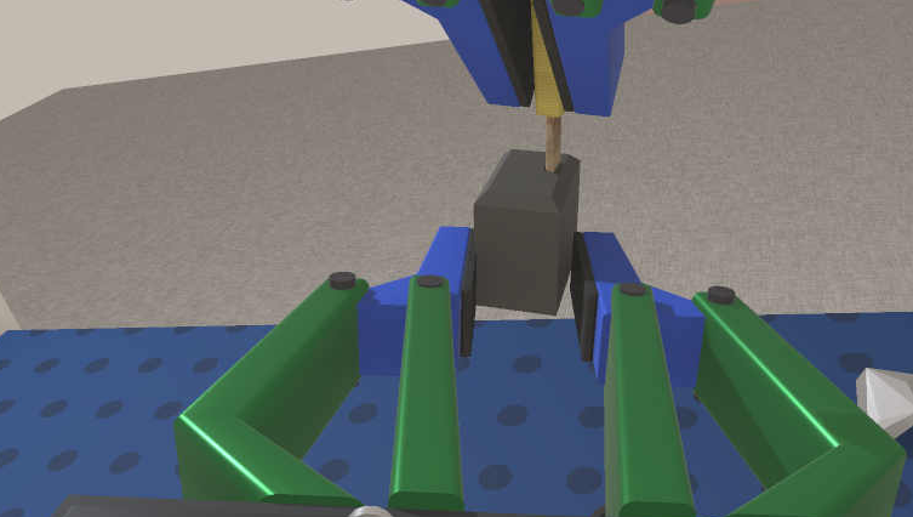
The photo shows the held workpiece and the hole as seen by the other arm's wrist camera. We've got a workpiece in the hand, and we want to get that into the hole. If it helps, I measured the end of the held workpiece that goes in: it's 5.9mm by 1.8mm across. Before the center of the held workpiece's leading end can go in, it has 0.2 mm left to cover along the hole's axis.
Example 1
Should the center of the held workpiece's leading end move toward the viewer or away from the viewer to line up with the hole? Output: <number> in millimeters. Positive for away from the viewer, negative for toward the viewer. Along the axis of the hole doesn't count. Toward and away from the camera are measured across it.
1

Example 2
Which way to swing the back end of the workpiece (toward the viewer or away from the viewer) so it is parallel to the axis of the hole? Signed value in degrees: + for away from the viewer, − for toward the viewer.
2

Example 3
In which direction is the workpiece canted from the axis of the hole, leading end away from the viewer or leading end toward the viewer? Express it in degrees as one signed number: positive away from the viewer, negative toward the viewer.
2
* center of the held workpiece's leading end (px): [552, 166]
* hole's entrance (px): [551, 166]
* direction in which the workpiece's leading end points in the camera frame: [0.03, 0.85, 0.53]
